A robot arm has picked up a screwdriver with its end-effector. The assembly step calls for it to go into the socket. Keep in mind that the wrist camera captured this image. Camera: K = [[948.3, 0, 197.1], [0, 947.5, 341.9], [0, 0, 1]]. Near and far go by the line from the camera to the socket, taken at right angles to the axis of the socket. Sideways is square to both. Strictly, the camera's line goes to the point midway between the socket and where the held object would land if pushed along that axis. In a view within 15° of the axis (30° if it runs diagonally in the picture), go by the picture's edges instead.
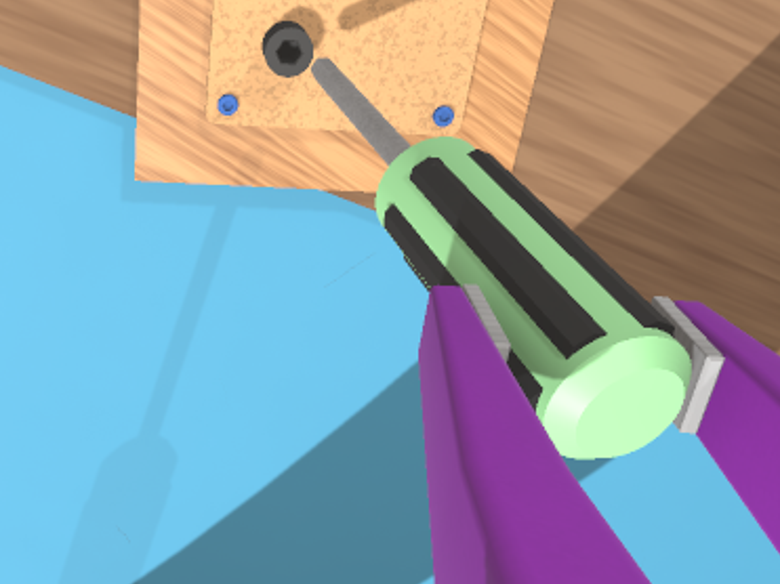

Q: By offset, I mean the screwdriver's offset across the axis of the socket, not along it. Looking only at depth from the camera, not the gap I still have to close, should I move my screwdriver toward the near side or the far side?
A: Toward the near side.

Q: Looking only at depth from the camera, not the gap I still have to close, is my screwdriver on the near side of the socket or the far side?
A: It's on the far side.

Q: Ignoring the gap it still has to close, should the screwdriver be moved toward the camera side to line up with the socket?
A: Yes

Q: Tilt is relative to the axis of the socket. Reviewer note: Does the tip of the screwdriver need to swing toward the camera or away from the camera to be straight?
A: The tip needs to swing 11° away from the camera.

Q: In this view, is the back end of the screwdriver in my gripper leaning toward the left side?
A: No

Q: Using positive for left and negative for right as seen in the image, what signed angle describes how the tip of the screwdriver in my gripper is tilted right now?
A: 6°

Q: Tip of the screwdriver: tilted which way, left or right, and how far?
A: 6° to the left

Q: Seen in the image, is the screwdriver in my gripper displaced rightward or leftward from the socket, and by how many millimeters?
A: Rightward, 5.0 mm
